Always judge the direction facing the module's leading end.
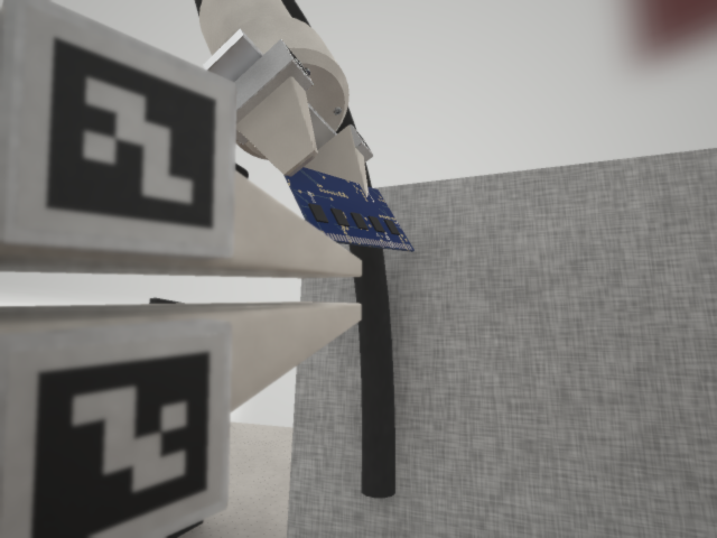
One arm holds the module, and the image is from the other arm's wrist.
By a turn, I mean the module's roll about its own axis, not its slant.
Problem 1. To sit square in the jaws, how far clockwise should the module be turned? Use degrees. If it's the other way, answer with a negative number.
+18
